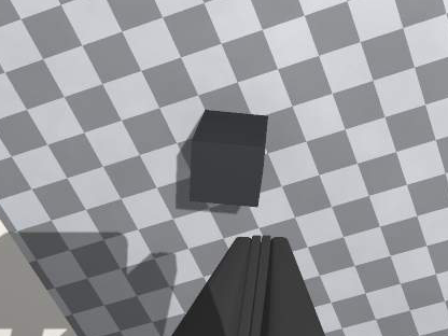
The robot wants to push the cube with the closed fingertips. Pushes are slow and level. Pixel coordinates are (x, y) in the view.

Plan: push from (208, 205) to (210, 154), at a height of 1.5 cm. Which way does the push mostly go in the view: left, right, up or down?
up

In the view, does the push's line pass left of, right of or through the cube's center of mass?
Left of it

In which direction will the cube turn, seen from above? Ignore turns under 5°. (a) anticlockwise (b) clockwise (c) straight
b
